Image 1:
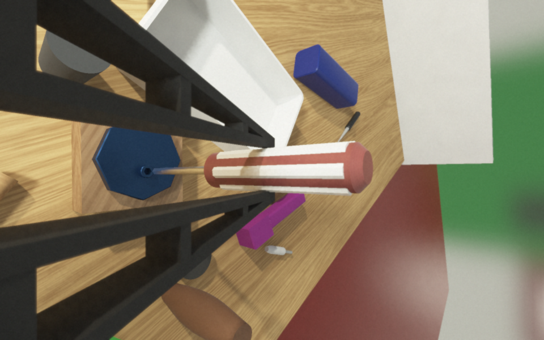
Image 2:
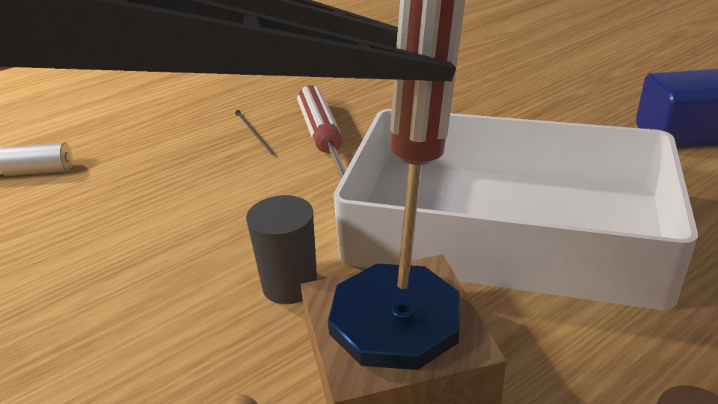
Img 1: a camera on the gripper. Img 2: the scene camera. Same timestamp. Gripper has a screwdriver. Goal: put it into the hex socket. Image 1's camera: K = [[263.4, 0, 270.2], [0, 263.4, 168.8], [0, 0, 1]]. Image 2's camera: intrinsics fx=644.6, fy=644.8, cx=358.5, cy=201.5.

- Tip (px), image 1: (155, 171)
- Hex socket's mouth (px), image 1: (147, 171)
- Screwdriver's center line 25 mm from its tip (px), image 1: (179, 170)
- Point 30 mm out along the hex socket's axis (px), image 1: (170, 171)
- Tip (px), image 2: (402, 286)
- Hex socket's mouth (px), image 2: (402, 308)
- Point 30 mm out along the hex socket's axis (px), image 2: (402, 245)
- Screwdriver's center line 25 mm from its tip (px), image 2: (408, 229)
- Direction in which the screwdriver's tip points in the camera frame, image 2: [-0.04, 0.84, 0.54]
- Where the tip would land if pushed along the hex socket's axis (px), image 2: (402, 308)
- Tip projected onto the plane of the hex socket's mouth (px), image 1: (147, 171)
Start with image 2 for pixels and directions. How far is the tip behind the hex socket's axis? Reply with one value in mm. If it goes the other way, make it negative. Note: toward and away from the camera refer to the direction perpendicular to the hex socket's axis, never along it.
0
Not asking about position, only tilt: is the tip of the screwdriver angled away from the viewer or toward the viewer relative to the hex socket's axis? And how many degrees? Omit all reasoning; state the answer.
Toward, 2°
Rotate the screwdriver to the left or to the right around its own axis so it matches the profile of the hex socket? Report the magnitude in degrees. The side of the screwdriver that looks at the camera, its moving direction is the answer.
Can't tell exactly from this view: somewhere between 17° left and 13° right. A closer look or another angle would help.
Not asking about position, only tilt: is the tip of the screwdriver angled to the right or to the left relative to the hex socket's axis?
Left
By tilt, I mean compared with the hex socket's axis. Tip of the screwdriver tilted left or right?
Left
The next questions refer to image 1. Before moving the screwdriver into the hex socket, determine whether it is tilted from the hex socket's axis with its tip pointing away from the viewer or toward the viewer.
Toward
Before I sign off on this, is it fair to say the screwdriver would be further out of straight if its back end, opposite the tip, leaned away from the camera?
Yes
